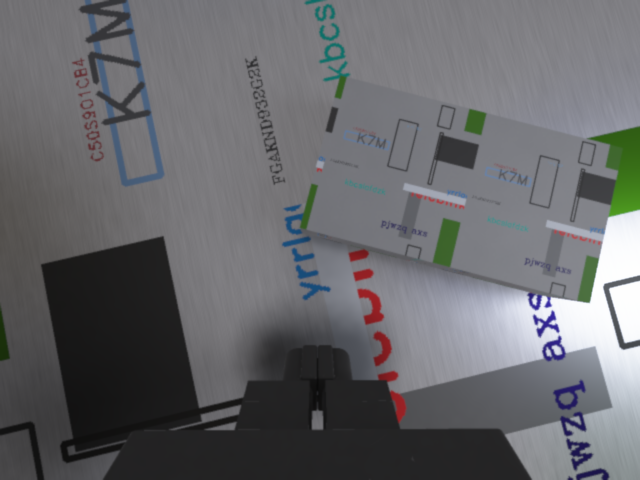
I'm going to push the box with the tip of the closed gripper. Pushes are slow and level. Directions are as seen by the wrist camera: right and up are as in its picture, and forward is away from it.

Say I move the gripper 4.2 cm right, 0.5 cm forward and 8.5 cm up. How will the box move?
It slides, and turns clockwise by about 25° (seen from above).
